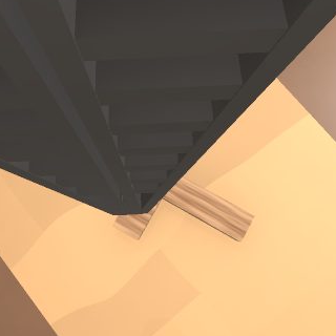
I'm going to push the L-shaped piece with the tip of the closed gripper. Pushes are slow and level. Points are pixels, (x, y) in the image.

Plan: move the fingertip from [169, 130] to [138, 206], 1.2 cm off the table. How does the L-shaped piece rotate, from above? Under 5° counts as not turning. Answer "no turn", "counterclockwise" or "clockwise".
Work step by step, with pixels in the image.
In the image, it goes mostly down.
The center of mass is at [178, 203].
The push's line passes left of the center of mass.
Pushing down, left of the center of mass, turns it counterclockwise.
Answer: counterclockwise
